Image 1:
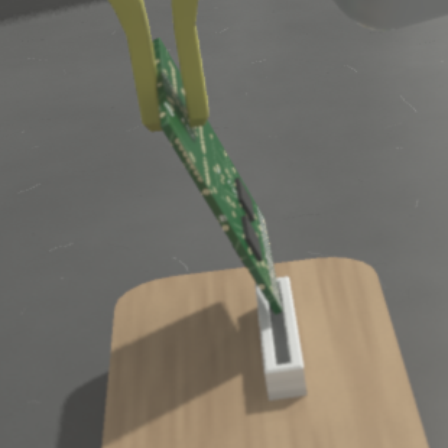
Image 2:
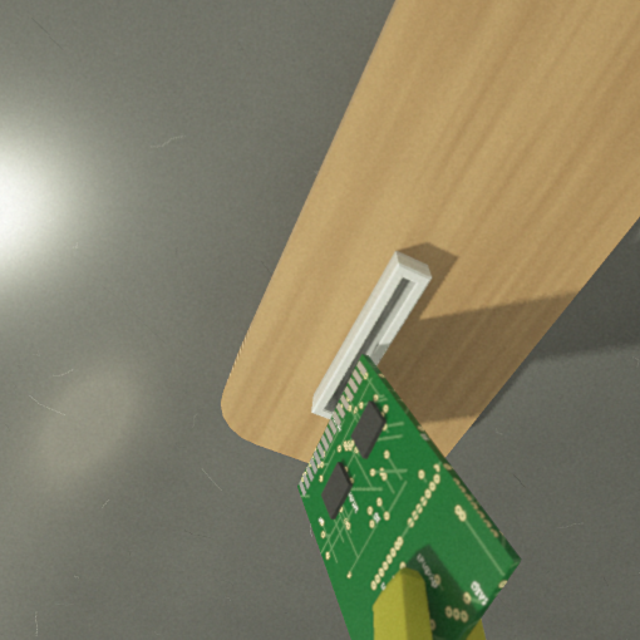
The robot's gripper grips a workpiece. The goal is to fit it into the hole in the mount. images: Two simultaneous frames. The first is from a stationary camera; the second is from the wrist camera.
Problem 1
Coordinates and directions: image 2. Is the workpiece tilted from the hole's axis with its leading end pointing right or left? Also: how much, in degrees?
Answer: left, 22°
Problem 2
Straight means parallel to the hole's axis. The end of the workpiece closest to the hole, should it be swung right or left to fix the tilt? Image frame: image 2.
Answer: It should be swung right.
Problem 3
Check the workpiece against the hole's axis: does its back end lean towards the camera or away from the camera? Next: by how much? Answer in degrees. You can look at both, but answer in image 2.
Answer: towards, 1°
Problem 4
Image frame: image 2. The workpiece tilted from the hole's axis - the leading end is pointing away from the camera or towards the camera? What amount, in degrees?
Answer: away, 1°
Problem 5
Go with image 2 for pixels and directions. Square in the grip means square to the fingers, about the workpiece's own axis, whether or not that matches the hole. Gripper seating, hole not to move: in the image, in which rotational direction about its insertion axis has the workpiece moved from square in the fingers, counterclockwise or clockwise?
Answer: Counterclockwise
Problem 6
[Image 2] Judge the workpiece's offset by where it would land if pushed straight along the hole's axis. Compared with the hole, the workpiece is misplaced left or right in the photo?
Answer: Left
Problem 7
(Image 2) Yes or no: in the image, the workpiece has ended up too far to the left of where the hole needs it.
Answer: Yes
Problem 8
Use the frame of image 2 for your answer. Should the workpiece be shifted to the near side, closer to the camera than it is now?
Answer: Yes
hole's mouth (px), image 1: [277, 320]
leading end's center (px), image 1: [269, 264]
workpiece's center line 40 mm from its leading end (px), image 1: [174, 103]
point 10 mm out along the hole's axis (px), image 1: [270, 273]
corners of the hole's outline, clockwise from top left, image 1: [265, 283], [278, 281], [290, 362], [275, 364]
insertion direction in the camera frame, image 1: [0.05, 0.87, 0.50]
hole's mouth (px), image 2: [366, 351]
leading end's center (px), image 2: [331, 423]
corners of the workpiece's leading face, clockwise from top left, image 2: [361, 353], [368, 354], [303, 486], [297, 485]
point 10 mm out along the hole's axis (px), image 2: [367, 383]
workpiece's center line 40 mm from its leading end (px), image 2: [428, 615]
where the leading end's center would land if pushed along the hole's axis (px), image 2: [332, 408]
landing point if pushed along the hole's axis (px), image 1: [272, 284]
